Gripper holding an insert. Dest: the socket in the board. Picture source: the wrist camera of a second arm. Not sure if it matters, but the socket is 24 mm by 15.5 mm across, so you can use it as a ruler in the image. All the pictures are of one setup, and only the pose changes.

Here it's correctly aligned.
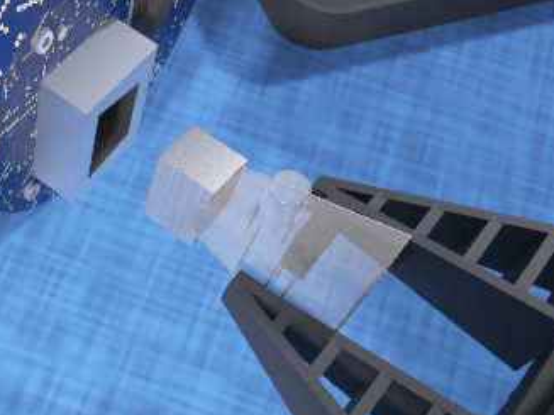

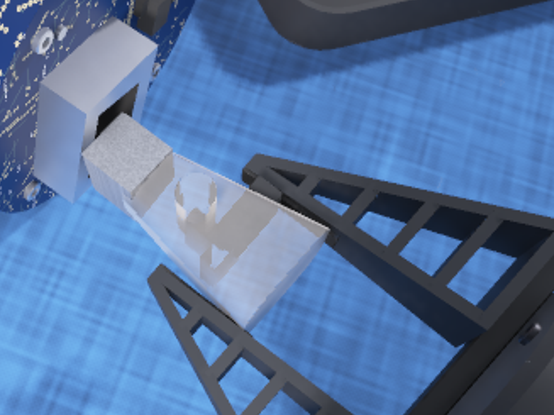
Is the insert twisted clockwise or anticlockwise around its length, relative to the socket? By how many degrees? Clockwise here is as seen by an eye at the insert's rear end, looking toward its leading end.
anticlockwise, 20°
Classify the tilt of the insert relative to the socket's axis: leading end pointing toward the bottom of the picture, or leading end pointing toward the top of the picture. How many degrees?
up, 3°
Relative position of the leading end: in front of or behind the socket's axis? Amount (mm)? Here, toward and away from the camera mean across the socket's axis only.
0 mm
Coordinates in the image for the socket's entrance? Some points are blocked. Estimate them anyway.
(113, 129)

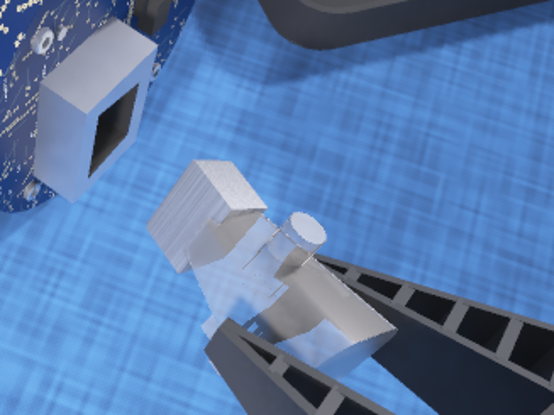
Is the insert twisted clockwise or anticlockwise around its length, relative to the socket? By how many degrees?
clockwise, 24°
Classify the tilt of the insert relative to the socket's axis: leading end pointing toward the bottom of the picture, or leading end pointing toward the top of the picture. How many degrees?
up, 17°
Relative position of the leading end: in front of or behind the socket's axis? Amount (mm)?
in front, 1 mm
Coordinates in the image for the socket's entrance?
(113, 129)

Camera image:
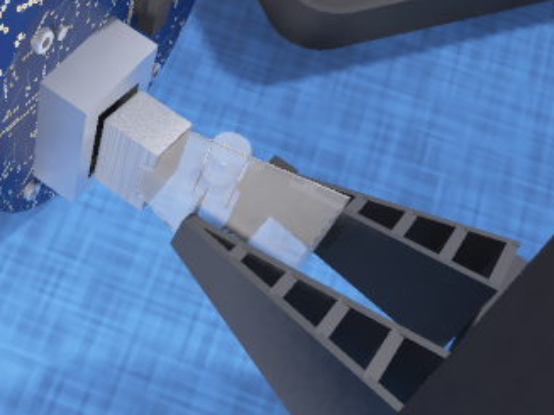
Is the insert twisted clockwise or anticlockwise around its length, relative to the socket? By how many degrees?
0°
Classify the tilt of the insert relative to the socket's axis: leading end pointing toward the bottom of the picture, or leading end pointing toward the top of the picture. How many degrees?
0°
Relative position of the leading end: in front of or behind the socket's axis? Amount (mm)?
0 mm
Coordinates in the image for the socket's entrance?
(113, 129)

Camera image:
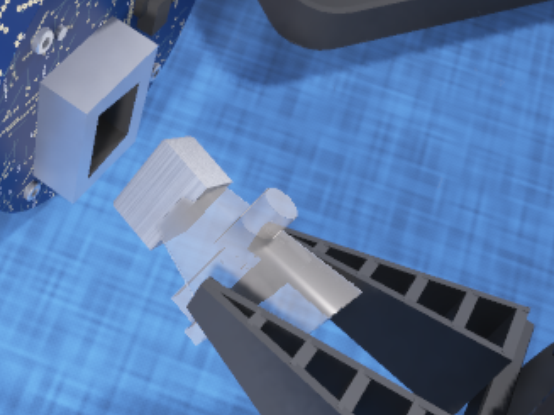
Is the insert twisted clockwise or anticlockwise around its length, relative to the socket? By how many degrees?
clockwise, 26°
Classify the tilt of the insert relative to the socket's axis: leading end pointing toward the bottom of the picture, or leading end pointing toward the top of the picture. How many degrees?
up, 14°
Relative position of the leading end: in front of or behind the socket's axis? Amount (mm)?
behind, 1 mm
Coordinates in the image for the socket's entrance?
(113, 129)

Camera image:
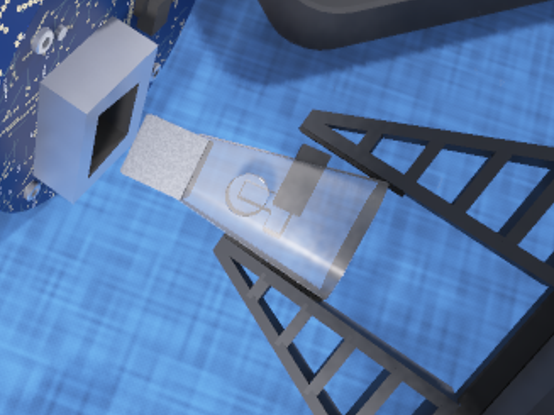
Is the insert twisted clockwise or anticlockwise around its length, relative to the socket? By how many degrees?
anticlockwise, 40°
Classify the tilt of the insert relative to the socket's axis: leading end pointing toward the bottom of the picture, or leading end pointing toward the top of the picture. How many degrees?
down, 10°
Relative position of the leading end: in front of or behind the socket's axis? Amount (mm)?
in front, 2 mm
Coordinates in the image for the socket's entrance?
(113, 129)

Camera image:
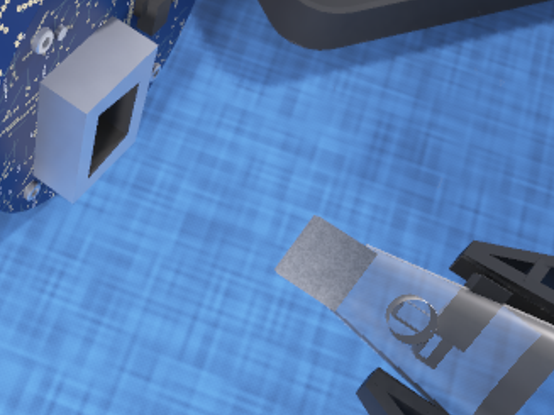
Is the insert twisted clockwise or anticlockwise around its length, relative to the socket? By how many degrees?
anticlockwise, 38°
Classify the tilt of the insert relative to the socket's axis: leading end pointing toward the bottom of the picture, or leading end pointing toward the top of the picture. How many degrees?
down, 1°
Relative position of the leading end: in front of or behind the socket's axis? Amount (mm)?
in front, 5 mm
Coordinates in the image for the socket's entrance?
(113, 129)

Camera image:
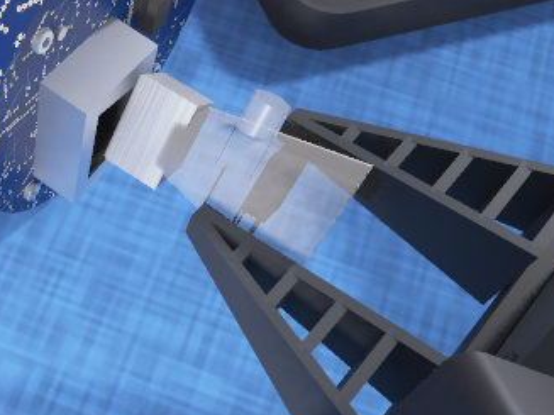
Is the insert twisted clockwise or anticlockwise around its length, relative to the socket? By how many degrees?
clockwise, 30°
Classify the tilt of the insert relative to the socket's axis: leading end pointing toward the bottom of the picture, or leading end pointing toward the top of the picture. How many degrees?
down, 3°
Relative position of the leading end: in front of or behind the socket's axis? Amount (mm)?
behind, 1 mm
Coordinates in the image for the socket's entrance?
(113, 129)
